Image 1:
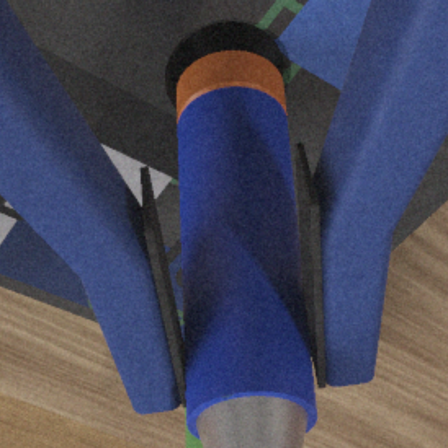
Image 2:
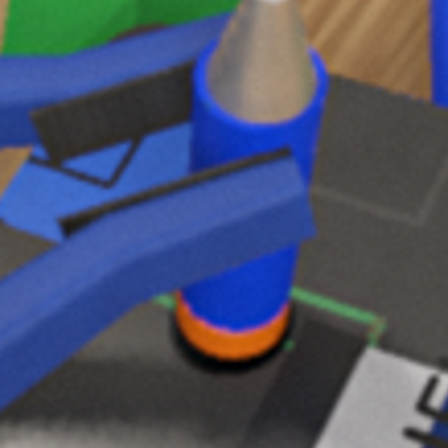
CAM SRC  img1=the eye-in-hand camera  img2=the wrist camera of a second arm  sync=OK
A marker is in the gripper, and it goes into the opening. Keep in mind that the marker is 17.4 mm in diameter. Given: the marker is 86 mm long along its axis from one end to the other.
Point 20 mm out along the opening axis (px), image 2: (215, 250)
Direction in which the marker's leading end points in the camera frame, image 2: [-0.07, 0.57, 0.82]
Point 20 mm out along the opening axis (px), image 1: (242, 153)
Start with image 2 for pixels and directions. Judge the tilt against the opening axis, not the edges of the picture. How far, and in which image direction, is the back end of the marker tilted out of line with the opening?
10° to the right
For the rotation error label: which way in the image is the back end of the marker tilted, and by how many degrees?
Right, 10°
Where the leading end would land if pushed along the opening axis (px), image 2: (233, 319)
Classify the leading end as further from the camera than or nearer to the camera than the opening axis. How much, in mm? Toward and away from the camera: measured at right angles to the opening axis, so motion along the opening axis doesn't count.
0.0 mm
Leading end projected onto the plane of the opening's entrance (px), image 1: (228, 78)
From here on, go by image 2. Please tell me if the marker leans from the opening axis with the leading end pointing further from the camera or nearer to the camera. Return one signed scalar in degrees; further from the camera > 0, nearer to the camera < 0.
4
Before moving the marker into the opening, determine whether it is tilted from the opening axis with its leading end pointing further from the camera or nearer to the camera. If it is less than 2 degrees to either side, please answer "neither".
Further
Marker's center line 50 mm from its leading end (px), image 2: (255, 125)
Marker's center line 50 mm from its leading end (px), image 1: (247, 353)
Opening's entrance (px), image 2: (231, 320)
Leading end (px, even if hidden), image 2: (231, 311)
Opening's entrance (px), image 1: (227, 76)
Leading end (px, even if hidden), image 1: (229, 87)
